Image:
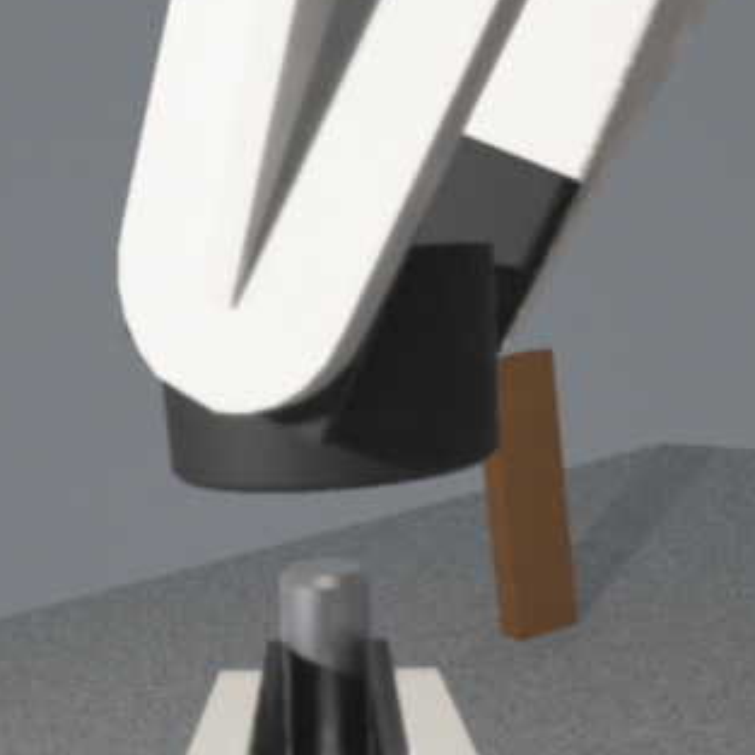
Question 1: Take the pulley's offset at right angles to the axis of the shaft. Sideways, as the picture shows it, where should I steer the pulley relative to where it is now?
Further left
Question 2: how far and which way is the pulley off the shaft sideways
1 mm right
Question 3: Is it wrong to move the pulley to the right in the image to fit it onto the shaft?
Yes
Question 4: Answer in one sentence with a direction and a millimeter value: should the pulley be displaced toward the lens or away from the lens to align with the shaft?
It should be displaced 2 mm toward the lens.
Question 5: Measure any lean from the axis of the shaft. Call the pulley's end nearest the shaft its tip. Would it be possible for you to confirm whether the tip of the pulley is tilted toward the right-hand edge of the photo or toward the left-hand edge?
It is tilted toward the right-hand edge.
